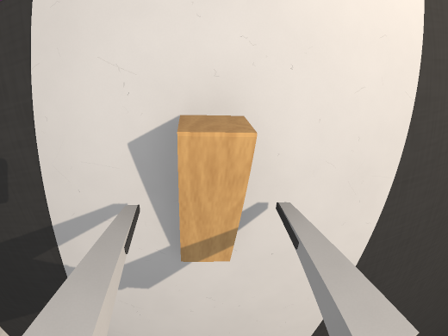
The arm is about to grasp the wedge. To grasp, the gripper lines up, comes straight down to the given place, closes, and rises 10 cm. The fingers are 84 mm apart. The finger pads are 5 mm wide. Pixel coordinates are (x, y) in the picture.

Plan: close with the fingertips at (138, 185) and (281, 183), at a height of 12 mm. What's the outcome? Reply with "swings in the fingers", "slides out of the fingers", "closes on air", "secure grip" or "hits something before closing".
secure grip
